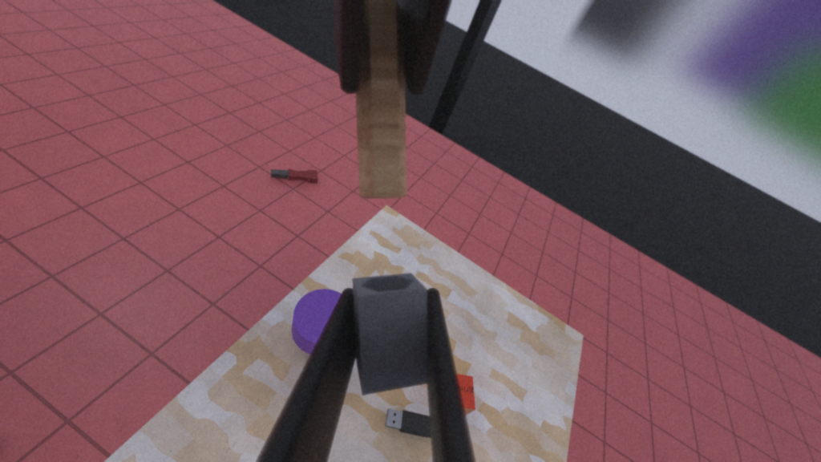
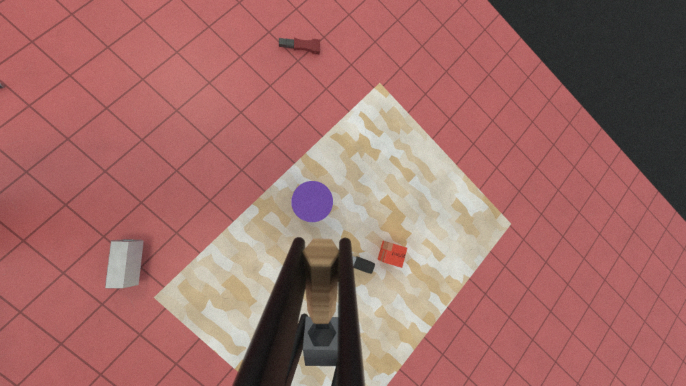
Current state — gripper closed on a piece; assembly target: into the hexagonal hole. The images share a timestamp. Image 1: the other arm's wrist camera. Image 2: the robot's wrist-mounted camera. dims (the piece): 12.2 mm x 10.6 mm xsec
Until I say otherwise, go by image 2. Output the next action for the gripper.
It's lined up and straight, so push it straight in.
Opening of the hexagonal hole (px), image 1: x=387, y=283
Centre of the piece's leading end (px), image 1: x=383, y=197
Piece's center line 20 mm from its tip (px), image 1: x=381, y=116
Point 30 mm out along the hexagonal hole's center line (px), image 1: x=383, y=167
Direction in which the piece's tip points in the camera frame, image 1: [0.02, 0.99, 0.15]
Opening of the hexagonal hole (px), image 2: x=321, y=332
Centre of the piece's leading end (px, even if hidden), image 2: x=321, y=311
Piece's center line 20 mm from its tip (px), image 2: x=321, y=288
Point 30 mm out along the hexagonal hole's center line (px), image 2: x=321, y=304
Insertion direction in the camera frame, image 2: [-0.05, 0.73, 0.68]
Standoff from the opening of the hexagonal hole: 23 mm
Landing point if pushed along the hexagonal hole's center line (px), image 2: x=321, y=331
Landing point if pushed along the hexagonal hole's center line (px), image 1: x=386, y=282
